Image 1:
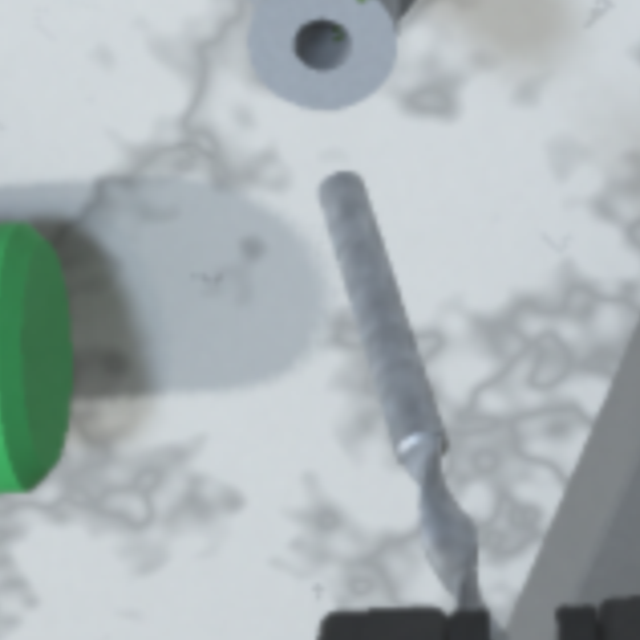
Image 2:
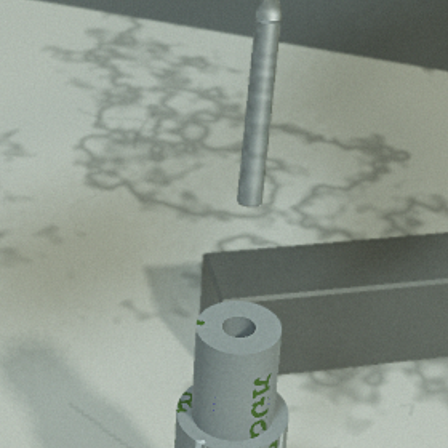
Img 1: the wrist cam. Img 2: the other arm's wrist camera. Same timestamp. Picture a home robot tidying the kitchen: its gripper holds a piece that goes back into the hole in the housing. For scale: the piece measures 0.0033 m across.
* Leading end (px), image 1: [339, 185]
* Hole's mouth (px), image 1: [322, 45]
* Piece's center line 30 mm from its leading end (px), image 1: [449, 534]
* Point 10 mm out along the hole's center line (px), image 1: [315, 112]
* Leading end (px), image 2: [249, 204]
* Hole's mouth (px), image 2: [238, 326]
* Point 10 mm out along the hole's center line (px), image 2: [243, 263]
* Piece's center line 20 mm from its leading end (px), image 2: [265, 50]
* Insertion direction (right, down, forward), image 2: [-0.07, 0.90, 0.44]
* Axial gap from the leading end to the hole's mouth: 1.74 cm
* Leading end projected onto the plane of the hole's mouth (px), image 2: [241, 315]
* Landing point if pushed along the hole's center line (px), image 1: [350, 63]

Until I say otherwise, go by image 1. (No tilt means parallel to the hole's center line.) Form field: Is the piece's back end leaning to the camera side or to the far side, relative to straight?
The back end leans 10.2° to the far side.

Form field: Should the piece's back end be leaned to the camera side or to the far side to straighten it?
The back end should be leaned 10.2° to the camera side.

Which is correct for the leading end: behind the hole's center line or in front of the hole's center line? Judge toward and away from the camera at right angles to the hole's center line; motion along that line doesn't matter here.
Behind

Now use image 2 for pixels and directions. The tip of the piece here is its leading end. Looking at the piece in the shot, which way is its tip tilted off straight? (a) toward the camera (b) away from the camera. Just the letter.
a
